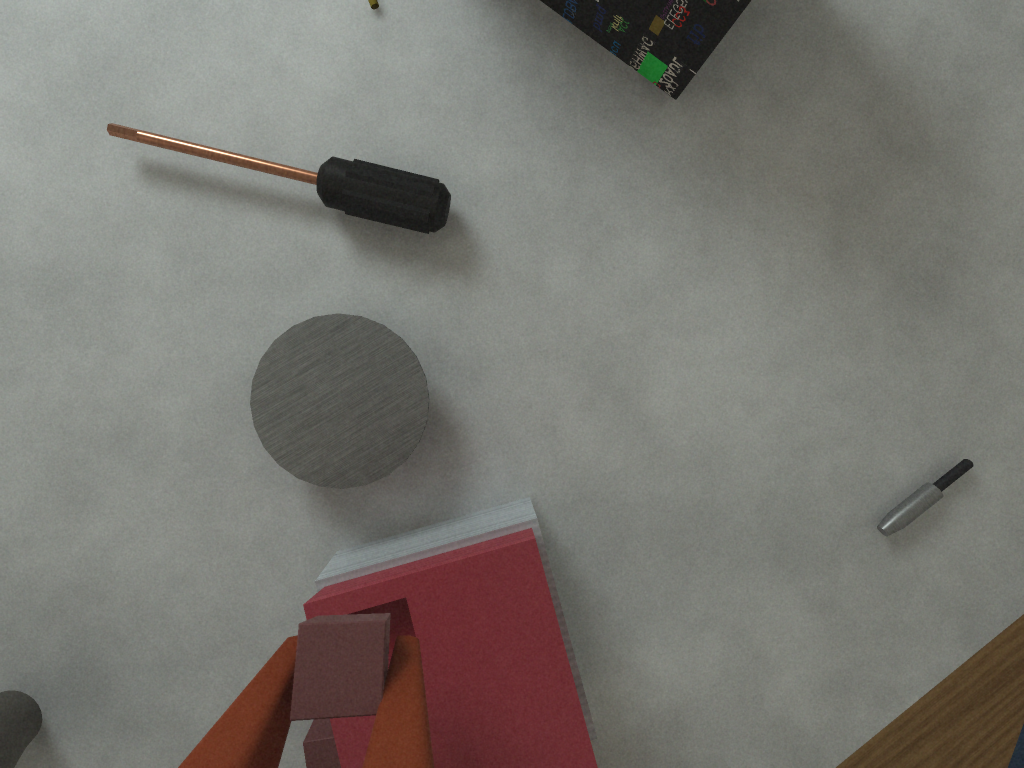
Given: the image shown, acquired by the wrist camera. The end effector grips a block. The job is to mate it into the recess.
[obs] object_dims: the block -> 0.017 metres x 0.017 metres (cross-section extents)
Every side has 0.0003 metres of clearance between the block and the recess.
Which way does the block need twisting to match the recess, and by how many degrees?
Counterclockwise, 15°
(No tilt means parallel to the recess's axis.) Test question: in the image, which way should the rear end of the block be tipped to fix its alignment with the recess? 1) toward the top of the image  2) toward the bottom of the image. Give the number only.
2
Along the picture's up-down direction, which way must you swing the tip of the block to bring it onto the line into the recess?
Upward
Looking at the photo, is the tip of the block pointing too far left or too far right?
It's pointing too far left.
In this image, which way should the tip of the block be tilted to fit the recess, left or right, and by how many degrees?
Right, 9 degrees
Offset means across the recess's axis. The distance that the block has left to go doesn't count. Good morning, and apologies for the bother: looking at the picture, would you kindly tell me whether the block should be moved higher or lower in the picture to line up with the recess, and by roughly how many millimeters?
Lower, by 6 mm
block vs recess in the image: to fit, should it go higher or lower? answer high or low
low
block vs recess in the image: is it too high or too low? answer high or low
high
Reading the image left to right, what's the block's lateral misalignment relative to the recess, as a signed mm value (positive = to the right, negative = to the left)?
-2 mm
